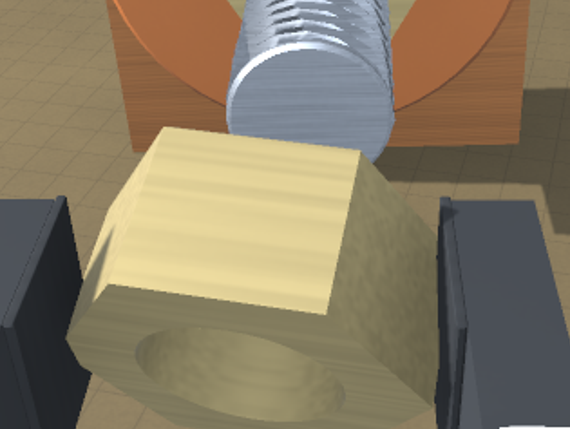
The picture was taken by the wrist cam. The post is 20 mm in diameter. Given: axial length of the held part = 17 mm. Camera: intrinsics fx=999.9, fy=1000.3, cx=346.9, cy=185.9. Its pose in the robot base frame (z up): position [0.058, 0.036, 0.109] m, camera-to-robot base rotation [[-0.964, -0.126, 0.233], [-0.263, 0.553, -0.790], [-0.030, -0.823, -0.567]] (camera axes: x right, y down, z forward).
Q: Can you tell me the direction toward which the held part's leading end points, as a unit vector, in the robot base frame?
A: [0.06, -0.93, 0.35]
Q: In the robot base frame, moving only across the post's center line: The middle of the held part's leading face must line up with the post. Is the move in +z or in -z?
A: +z
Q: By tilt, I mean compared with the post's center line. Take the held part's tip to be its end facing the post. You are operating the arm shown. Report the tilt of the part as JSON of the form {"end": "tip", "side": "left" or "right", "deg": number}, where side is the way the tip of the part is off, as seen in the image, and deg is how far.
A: {"end": "tip", "side": "right", "deg": 7.6}
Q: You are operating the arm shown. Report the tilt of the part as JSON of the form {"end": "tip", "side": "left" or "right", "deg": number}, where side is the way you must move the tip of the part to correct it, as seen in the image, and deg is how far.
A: {"end": "tip", "side": "left", "deg": 7.6}
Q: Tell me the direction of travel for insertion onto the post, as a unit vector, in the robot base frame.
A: [0.26, -0.97, 0.00]
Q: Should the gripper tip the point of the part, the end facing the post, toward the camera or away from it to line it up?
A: Away from it
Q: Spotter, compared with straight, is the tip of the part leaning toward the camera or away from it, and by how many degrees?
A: Toward the camera, 22.2°
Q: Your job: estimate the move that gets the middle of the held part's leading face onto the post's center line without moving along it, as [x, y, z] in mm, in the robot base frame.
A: [-2.9, -0.8, 4.4]
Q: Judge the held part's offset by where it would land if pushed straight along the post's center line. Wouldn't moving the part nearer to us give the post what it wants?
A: Yes
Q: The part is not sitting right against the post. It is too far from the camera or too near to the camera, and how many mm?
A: Too far from the camera, by 4.7 mm.
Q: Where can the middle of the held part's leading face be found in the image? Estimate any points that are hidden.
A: (278, 229)
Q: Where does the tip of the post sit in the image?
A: (309, 120)
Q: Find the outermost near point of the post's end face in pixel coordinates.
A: (316, 49)
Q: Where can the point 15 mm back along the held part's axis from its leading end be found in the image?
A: (244, 359)
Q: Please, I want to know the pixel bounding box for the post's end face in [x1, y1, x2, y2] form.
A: [230, 49, 388, 184]
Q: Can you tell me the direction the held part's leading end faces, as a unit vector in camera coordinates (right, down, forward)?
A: [0.18, -0.81, 0.55]
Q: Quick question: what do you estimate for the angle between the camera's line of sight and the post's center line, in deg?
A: 30.8°
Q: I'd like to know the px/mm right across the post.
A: 8.7
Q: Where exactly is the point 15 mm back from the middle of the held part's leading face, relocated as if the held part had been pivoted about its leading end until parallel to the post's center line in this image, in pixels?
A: (267, 326)
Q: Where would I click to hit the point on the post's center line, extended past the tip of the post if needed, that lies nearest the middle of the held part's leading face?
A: (304, 194)
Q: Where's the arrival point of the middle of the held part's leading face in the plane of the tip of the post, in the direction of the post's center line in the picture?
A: (286, 152)
